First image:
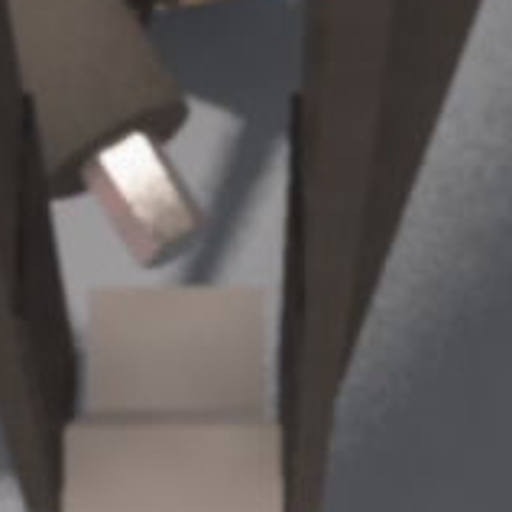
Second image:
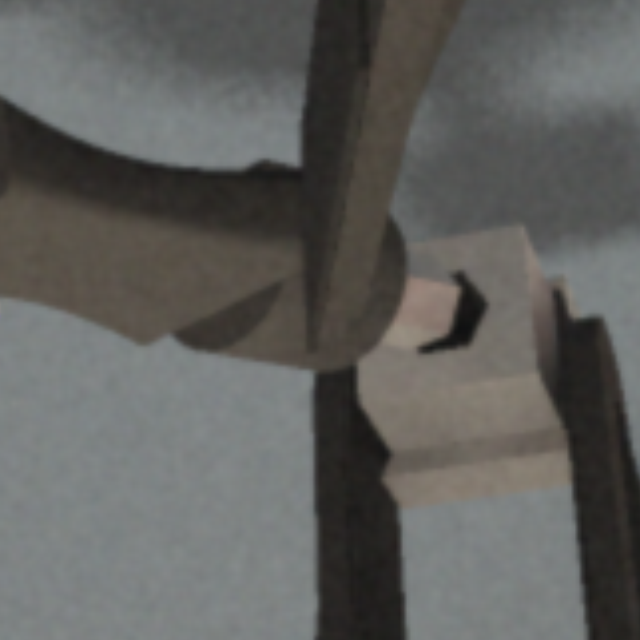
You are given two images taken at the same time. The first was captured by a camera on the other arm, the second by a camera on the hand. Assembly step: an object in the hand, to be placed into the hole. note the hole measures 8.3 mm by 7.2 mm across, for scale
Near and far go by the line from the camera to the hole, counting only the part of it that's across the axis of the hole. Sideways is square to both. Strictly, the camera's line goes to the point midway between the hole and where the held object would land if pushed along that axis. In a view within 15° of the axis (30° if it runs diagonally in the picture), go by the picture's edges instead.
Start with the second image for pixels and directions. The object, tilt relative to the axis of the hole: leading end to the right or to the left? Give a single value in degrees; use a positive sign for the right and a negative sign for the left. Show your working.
Leading end at (426, 303)
30 mm back along its center line: (156, 247)
If it were straight, that would be at (335, 129)
The difference has a component of 216.1 px to the left
At about 13.41 px/mm, that's 216.1 / 13.41 = 16.1 mm
Its tail end leans asin(16.1 / 30) = 32° that way, so its leading end points to the right
Answer: 32
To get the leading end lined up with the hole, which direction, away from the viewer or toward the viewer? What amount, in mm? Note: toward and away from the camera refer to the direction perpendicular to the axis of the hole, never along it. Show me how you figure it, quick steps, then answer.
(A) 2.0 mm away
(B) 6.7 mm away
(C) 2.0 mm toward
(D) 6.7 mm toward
The second image: leading end at (426, 303), hole at (441, 312)
The first image: leading end at (176, 248), hole at (177, 319)
Let g be the gap along the axis, d the offset away from the second image's camera, and s the offset to the right in the second image
s ≈ -0.7 mm
In the second image it looks 1.2 mm out along the axis: 0.47 g + 0.88 d = 1.2
In the first image it looks 6.5 mm out along the axis: 0.91 g - 0.39 d - 0.13 s = 6.5
Solving: g = 6.2 mm, d = -2.0 mm
Answer: A
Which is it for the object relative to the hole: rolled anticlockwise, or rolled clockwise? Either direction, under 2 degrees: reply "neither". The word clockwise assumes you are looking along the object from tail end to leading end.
neither
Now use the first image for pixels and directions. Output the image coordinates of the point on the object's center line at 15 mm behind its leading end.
(94, 115)
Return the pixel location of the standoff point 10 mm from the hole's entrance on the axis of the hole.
(177, 222)
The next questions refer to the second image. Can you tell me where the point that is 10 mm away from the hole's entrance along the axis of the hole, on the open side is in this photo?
(415, 261)
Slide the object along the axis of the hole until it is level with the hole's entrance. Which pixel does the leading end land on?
(442, 334)
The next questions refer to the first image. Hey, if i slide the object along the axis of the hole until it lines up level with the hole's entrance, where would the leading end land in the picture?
(176, 310)
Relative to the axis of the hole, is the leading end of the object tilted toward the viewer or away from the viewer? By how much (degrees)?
away, 9 degrees
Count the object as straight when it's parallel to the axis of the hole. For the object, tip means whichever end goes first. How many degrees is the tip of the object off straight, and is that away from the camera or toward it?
9°, away from the camera
